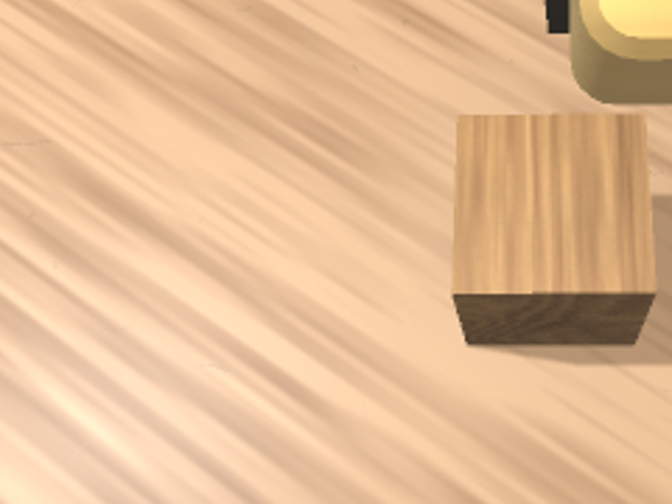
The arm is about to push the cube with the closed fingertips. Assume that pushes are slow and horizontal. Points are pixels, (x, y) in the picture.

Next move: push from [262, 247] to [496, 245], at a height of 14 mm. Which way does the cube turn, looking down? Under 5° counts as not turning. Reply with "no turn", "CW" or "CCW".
no turn
